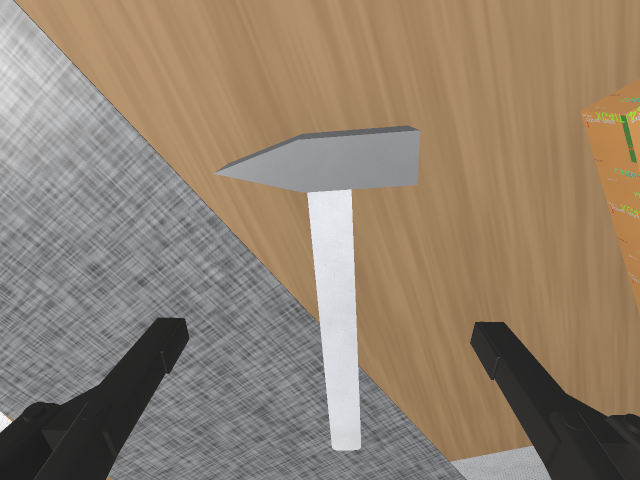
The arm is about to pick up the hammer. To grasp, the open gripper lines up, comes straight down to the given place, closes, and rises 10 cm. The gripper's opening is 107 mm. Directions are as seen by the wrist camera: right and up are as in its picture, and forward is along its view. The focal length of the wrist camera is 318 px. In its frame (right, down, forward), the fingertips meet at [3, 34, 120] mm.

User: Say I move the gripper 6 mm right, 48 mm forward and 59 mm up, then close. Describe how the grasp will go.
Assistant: It's held firmly, and lifts cleanly.

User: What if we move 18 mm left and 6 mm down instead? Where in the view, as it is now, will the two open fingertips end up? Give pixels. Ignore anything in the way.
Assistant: [141, 343] and [424, 347]

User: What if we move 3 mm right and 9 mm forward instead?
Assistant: [205, 322] and [469, 325]

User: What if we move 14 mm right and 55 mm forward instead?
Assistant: [254, 300] and [449, 302]

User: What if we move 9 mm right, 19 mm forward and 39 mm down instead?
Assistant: [226, 406] and [472, 411]

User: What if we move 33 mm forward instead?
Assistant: [216, 309] and [438, 312]

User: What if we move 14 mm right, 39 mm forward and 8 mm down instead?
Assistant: [247, 322] and [462, 324]

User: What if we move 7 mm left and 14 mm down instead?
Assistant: [169, 364] and [453, 369]
